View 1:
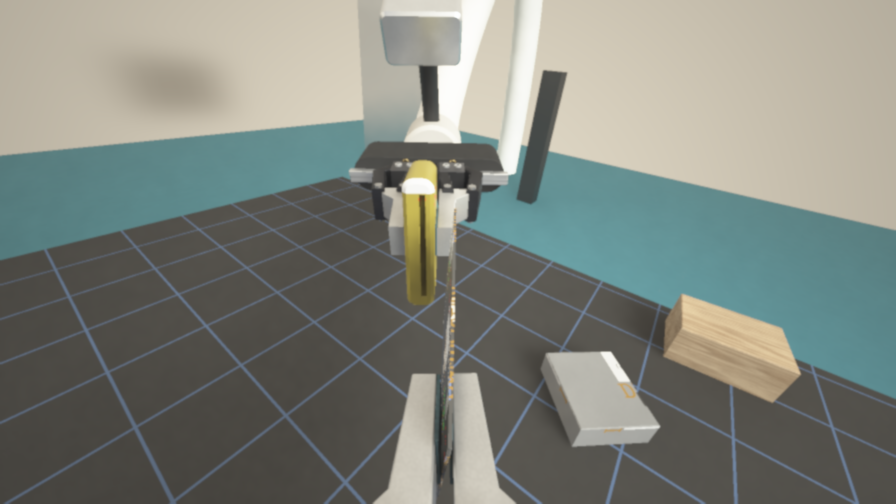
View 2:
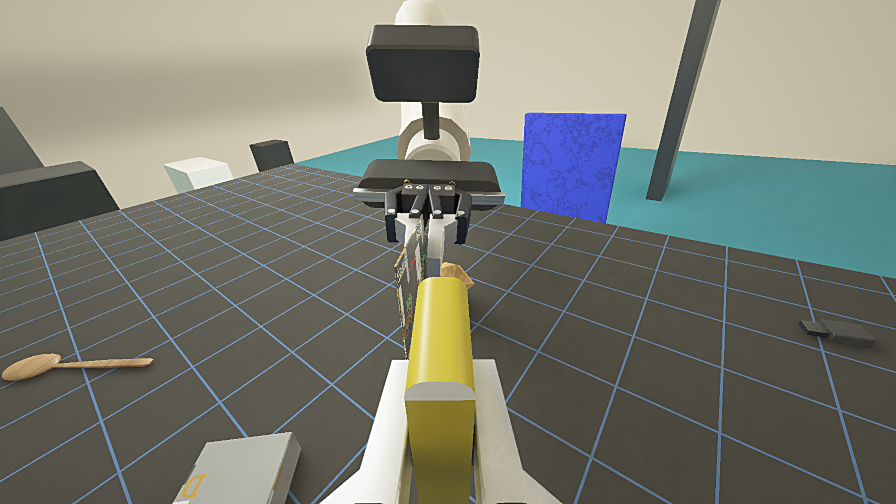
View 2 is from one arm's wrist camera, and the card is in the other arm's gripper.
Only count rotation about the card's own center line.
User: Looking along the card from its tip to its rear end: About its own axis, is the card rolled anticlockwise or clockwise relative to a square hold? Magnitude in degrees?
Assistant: anticlockwise, 5.2°
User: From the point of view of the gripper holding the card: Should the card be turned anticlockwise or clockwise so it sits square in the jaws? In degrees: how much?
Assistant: anticlockwise, 5.2°
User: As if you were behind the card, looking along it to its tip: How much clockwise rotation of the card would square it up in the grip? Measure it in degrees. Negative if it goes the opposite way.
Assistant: -5.2
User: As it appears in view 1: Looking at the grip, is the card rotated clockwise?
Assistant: yes
